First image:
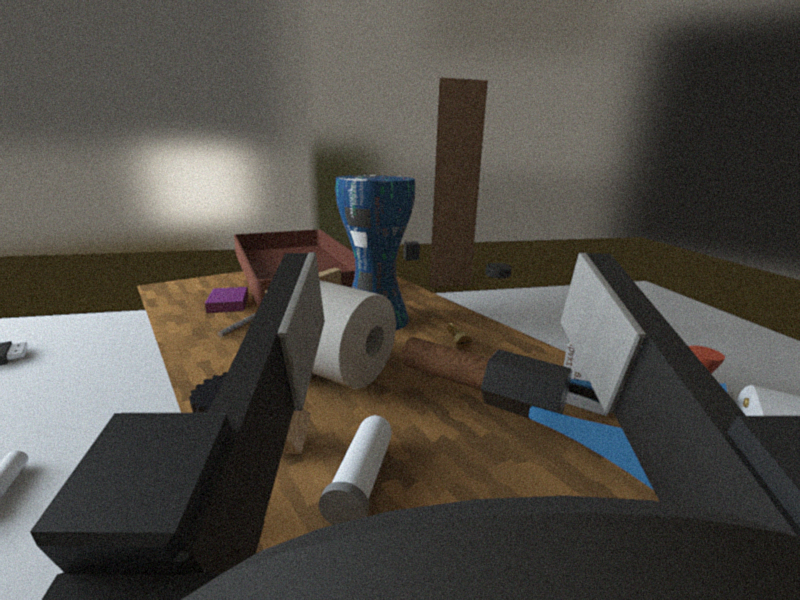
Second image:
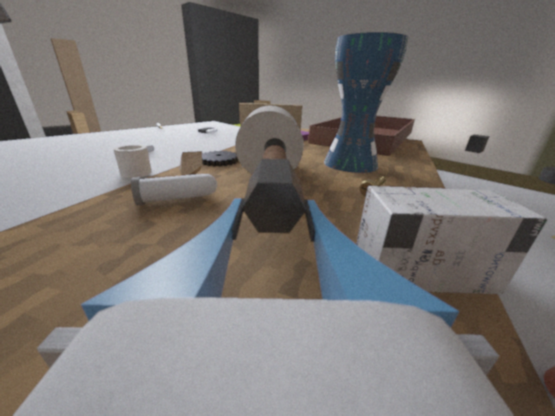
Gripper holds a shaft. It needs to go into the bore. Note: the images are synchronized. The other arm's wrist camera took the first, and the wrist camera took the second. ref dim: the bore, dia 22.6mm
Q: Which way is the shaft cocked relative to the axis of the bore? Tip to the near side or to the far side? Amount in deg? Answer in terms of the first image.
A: 0 degrees

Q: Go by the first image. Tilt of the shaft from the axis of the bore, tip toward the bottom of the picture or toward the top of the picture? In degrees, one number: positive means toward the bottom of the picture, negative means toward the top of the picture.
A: 0
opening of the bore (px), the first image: [374, 341]
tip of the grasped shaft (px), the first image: [409, 351]
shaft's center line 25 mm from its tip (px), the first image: [442, 361]
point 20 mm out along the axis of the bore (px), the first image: [398, 348]
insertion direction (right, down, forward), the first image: [-0.85, -0.20, 0.49]
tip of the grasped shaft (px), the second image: [274, 157]
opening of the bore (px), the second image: [274, 149]
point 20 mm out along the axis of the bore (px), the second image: [274, 154]
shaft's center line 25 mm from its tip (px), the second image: [274, 165]
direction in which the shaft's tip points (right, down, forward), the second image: [-0.01, -0.45, 0.89]
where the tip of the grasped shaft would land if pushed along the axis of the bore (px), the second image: [275, 149]
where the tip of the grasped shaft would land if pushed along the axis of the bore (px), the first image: [374, 341]
